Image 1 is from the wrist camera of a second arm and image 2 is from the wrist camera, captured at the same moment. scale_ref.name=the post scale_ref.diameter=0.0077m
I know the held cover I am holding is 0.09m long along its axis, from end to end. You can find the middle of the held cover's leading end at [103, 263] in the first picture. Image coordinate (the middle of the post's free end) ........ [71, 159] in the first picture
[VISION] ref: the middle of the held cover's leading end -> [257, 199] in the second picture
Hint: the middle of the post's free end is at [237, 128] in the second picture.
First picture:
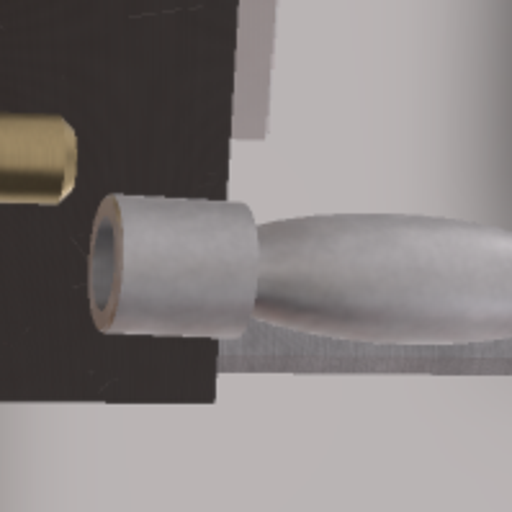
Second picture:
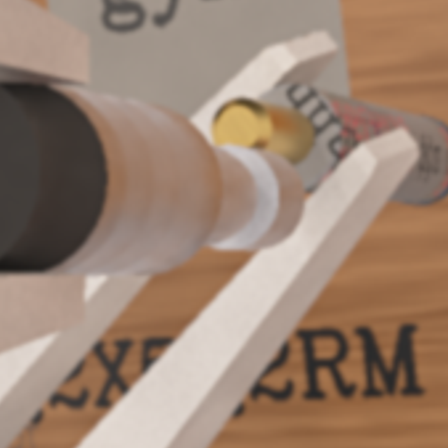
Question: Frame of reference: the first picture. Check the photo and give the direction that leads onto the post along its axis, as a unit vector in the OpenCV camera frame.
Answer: [-0.98, -0.01, -0.21]
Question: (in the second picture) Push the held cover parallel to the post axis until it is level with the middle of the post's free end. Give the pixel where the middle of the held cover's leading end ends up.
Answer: [264, 200]
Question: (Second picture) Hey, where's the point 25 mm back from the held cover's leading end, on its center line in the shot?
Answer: [193, 194]
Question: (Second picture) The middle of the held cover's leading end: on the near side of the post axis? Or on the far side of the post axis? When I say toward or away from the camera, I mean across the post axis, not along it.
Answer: Near side
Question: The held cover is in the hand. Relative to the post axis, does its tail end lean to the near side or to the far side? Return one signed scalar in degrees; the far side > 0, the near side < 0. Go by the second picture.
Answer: -3
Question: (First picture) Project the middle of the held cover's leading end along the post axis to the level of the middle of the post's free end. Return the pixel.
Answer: [74, 262]
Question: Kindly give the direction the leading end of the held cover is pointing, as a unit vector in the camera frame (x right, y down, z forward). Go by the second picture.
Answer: [0.20, -0.03, 0.98]
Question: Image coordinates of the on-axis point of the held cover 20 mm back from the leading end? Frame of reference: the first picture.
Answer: [324, 275]
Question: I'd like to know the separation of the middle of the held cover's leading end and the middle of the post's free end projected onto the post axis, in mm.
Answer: 2.5
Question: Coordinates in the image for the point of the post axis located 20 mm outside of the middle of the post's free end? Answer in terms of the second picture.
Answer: [178, 117]
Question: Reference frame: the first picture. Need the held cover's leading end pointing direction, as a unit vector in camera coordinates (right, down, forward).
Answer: [-0.97, -0.04, -0.24]
